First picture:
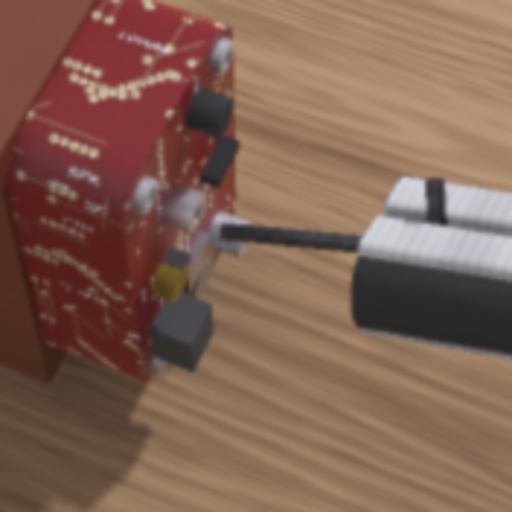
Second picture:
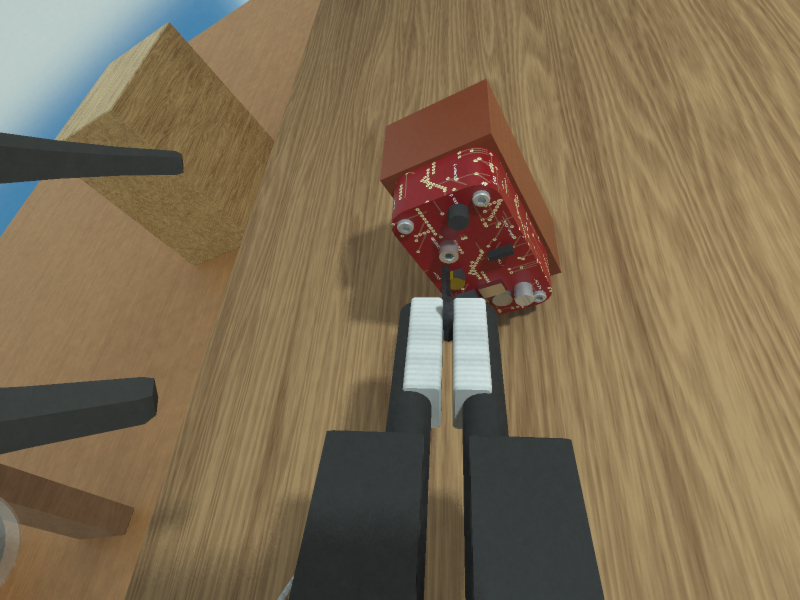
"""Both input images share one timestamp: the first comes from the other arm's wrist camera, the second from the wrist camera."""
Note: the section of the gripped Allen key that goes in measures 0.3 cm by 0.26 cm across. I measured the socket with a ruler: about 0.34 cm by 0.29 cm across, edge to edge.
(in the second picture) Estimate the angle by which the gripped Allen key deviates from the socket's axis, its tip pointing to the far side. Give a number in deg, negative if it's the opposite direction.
17

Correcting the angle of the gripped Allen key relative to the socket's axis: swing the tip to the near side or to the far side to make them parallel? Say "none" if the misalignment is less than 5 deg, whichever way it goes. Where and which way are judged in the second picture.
Near side

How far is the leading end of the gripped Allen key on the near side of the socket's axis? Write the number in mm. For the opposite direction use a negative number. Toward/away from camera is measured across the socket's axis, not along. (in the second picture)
-0.5

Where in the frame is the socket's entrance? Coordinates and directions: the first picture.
(198, 213)

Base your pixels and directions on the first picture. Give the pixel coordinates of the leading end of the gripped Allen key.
(222, 231)

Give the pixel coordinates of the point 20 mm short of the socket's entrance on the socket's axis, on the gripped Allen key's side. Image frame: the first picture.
(322, 261)

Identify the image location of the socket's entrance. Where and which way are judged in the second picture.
(448, 256)

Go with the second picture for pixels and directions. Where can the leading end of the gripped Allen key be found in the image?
(445, 268)

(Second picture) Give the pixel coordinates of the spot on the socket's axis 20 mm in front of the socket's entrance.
(449, 306)

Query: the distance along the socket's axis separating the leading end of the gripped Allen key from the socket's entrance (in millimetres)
4.5

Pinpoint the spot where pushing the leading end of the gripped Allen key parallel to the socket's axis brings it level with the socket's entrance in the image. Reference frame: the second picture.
(445, 258)

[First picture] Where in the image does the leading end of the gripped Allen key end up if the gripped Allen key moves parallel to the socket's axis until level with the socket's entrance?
(194, 220)
